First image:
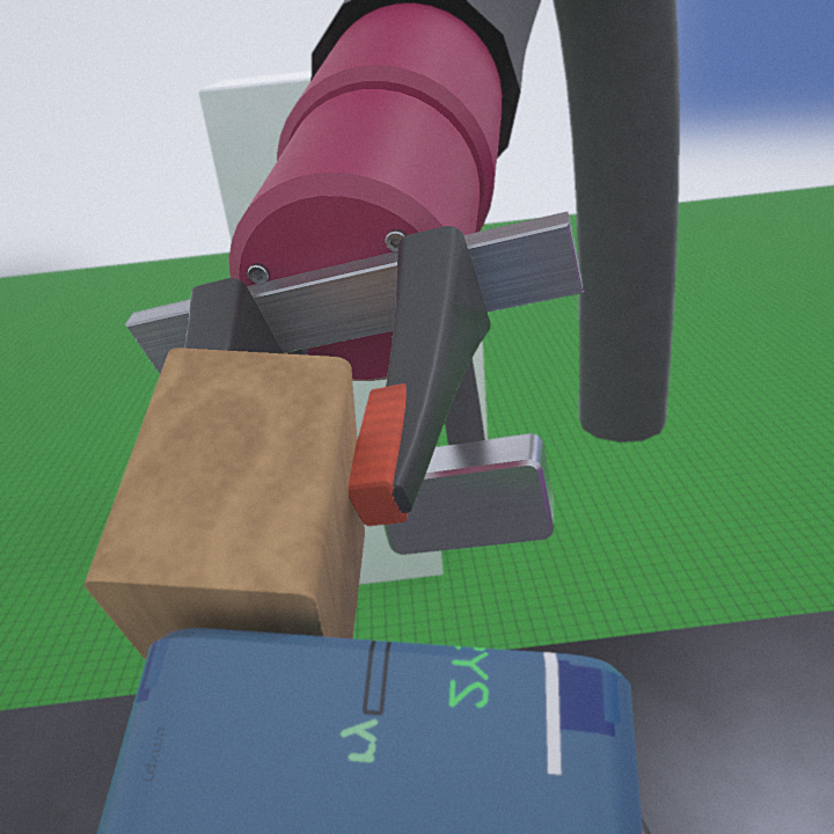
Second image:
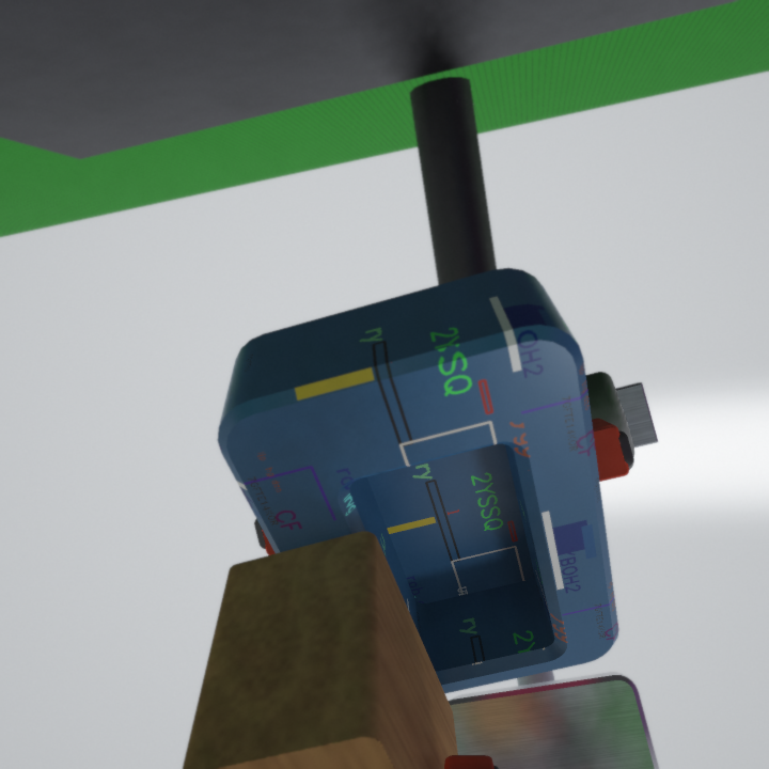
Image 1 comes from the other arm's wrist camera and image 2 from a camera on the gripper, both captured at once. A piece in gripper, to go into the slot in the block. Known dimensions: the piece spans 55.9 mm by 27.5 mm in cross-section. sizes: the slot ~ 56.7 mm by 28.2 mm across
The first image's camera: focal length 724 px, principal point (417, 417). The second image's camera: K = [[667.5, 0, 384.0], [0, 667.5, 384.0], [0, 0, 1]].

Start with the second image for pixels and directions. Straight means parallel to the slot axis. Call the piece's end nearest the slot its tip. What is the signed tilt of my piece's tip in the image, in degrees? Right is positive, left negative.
2°

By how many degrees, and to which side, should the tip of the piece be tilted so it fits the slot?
2° to the left

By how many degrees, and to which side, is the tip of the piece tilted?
2° to the right

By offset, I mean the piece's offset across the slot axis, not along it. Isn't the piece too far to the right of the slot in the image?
No

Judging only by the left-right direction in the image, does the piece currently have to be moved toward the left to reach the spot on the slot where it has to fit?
No

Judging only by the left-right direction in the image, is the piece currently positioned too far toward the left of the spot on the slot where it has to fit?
Yes

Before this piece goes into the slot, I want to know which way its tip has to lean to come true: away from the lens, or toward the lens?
Toward the lens

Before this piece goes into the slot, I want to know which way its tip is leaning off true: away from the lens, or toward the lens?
Away from the lens

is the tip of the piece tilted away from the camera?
yes

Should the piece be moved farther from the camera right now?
No

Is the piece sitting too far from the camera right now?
Yes

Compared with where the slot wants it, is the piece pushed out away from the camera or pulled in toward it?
Pushed out

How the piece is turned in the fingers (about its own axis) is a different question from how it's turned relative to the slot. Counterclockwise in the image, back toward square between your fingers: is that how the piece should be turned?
No

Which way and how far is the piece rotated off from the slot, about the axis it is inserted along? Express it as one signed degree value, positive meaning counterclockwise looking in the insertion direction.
+2°
